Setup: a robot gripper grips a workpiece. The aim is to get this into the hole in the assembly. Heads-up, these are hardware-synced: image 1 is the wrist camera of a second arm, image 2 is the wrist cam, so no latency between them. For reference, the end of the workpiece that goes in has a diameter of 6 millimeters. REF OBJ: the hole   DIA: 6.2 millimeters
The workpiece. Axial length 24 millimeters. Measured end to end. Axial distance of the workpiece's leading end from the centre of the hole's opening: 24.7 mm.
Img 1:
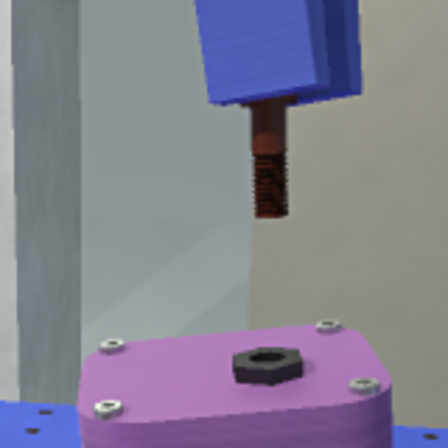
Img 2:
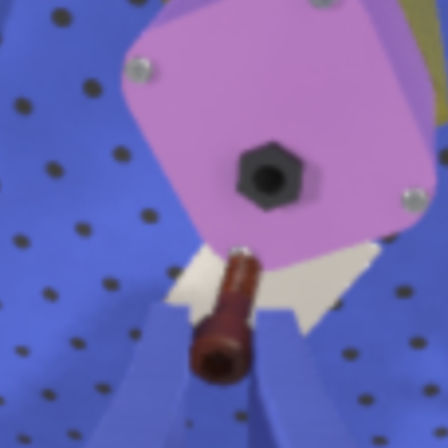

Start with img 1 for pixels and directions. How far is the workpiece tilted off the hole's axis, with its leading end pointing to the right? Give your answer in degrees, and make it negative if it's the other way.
-2

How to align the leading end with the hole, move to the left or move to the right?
Left

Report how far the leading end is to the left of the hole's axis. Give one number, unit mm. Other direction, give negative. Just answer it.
-2.2
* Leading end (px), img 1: [271, 215]
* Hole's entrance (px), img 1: [267, 357]
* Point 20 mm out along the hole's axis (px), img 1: [259, 243]
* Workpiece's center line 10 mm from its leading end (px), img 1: [269, 153]
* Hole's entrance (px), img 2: [268, 180]
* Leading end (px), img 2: [244, 266]
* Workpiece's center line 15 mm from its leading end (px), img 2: [228, 325]
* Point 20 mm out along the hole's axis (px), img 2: [250, 238]
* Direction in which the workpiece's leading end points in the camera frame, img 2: [0.17, -0.50, 0.85]
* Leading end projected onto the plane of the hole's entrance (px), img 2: [267, 192]
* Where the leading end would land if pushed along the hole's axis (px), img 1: [279, 358]

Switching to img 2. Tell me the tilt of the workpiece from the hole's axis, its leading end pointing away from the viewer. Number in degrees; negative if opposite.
-2
